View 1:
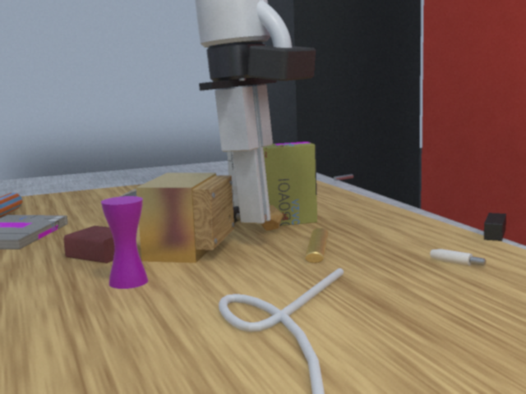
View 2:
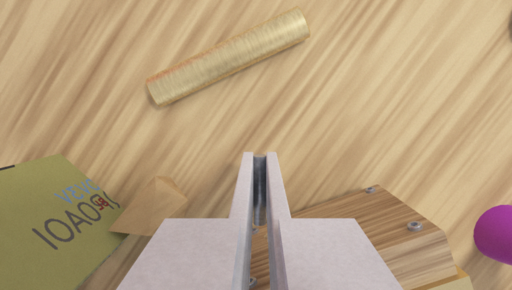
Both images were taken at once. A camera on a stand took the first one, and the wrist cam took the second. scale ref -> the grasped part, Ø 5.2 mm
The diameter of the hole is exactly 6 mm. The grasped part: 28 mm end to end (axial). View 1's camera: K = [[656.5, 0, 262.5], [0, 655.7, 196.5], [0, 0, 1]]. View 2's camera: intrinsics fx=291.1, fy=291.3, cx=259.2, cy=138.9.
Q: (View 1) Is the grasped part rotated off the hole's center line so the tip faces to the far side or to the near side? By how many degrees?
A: 21° to the far side
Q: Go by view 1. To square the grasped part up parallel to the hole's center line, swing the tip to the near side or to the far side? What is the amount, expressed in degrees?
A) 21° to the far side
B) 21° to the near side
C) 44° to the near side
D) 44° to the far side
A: B
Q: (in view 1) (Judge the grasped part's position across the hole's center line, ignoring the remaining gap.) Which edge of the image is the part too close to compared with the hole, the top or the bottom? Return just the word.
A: top
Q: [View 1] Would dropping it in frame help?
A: Yes
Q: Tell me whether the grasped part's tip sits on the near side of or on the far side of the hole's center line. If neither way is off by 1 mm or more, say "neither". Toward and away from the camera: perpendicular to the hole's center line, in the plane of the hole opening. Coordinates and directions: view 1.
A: far side
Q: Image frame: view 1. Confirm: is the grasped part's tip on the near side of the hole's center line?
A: no
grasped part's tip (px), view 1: (238, 216)
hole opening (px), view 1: (229, 218)
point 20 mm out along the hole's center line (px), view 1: (252, 218)
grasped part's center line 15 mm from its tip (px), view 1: (252, 216)
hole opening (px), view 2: (270, 234)
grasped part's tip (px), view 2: (259, 222)
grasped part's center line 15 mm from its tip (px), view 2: (259, 187)
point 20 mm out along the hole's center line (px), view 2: (253, 190)
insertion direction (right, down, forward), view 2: [0.35, 0.93, 0.11]
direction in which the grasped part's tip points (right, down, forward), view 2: [0.00, 0.98, 0.20]
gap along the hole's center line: 7 mm
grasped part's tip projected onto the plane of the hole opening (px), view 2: (265, 237)
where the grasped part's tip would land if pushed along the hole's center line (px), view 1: (230, 216)
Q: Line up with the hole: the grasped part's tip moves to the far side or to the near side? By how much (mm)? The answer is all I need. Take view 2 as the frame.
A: 1 mm to the far side
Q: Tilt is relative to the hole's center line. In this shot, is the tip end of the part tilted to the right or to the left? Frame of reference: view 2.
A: It's tilted to the left.
